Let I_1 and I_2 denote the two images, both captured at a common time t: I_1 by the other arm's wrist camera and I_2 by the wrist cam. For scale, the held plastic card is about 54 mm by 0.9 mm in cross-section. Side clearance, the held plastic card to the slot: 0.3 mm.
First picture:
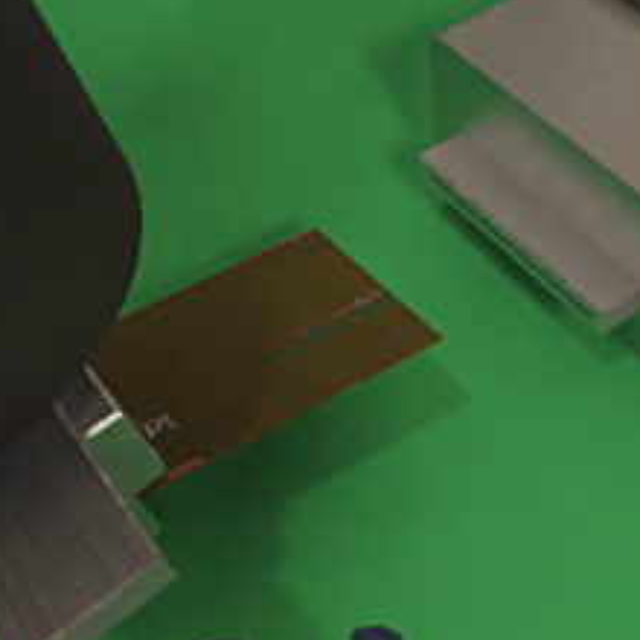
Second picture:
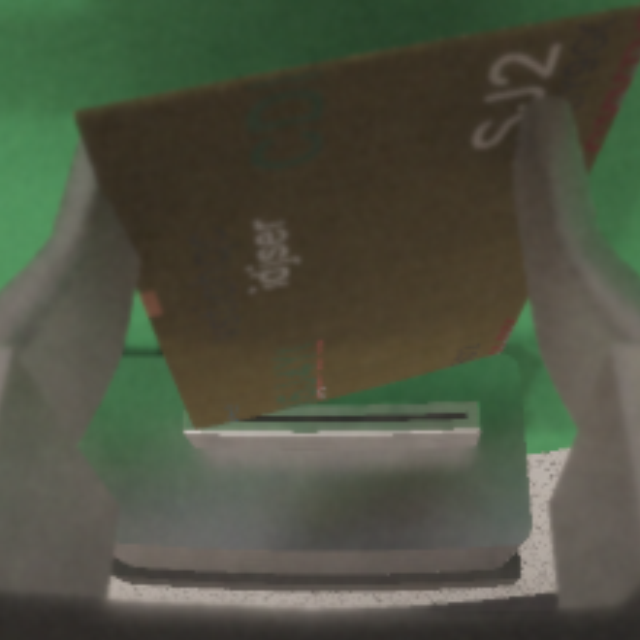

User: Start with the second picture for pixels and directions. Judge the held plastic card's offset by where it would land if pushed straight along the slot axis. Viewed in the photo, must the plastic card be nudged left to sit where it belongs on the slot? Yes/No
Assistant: Yes
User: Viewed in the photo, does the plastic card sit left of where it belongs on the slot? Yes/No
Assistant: No
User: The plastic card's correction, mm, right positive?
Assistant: -4.6 mm
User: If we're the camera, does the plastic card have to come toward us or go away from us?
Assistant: away from us
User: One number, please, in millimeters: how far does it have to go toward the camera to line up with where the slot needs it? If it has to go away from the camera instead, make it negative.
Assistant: -4.9 mm
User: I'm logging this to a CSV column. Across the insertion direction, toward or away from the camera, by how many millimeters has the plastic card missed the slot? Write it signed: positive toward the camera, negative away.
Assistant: 4.9
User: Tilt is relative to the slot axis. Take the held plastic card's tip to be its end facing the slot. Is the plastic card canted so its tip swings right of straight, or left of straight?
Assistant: Left
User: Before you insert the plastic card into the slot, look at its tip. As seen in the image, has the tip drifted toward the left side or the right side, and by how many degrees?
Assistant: The left side, 5 degrees
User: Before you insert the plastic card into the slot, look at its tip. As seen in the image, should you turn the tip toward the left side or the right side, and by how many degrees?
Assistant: The right side, 5 degrees
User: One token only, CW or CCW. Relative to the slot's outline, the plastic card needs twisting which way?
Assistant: CW
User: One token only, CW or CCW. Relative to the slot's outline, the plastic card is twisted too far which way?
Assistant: CCW
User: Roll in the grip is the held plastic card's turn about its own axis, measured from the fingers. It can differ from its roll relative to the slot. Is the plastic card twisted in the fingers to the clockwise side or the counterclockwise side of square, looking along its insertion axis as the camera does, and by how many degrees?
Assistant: the counterclockwise side, 16 degrees
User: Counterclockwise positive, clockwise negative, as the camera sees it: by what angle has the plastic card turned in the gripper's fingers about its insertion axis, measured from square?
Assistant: 16°
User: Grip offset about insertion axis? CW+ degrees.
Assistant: -16°
